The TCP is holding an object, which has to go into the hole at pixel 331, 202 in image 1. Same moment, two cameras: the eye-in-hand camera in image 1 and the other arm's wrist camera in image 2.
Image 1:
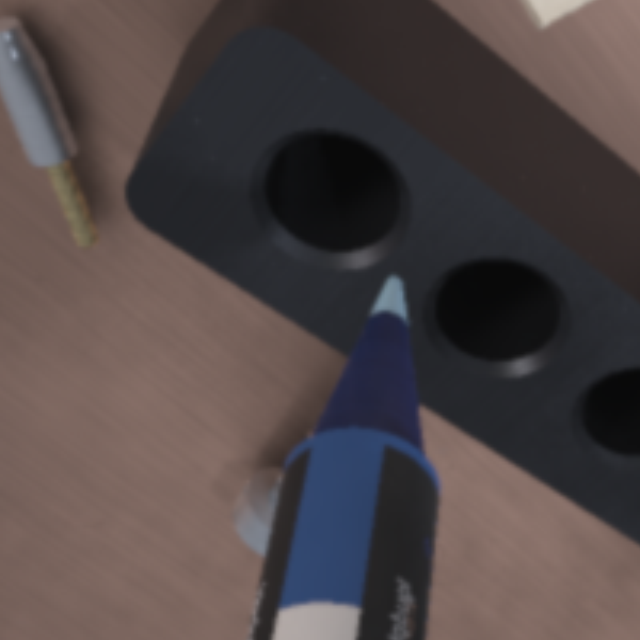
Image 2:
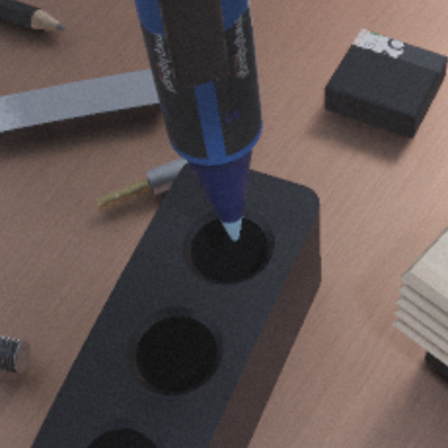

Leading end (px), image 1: (394, 282)
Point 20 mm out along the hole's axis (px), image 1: (311, 284)
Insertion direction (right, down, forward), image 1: [0.00, -0.73, 0.68]
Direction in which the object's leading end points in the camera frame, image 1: [0.00, -0.73, 0.68]
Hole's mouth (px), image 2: (228, 244)
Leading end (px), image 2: (234, 237)
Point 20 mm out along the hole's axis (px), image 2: (219, 199)
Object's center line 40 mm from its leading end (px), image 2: (214, 123)
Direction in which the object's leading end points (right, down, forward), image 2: [0.00, 0.34, 0.94]
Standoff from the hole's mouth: 19.6 mm
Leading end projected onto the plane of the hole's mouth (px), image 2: (242, 280)
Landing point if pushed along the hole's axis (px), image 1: (407, 201)

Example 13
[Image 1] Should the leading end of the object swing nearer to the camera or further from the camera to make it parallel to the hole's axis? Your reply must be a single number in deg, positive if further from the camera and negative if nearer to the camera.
0

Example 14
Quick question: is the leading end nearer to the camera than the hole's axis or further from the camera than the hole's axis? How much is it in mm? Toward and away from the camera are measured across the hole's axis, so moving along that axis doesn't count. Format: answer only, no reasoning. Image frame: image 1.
Nearer, 3.2 mm

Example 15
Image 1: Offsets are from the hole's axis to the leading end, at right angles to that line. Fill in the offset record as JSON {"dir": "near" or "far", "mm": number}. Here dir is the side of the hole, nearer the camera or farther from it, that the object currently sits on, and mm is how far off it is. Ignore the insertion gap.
{"dir": "near", "mm": 3.2}

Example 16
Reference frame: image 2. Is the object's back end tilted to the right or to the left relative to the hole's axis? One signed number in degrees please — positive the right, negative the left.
0
